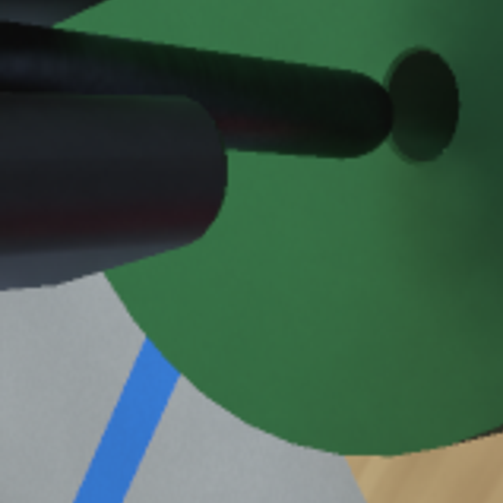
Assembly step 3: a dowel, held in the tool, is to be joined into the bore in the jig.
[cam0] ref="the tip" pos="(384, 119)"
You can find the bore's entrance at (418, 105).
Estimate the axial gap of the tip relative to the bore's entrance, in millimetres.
2

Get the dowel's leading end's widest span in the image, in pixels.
39

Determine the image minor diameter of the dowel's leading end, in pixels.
25

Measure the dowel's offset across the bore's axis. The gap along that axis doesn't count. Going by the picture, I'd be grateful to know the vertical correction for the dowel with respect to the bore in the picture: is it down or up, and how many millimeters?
Up, 1 mm

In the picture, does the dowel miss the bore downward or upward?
It misses downward in the picture.

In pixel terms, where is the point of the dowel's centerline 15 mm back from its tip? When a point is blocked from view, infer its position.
(189, 97)

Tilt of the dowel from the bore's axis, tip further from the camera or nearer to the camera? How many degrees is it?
1° nearer

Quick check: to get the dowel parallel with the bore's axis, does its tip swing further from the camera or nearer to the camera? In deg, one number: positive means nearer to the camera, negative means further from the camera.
-1

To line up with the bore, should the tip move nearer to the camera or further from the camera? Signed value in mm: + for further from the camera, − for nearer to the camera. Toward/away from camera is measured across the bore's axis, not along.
-2

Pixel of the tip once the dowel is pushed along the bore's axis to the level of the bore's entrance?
(401, 119)

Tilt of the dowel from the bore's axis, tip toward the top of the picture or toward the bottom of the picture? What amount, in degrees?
5° down

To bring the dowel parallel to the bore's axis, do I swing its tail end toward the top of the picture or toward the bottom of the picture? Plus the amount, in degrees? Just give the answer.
5° down

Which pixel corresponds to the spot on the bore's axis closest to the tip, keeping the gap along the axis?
(401, 105)
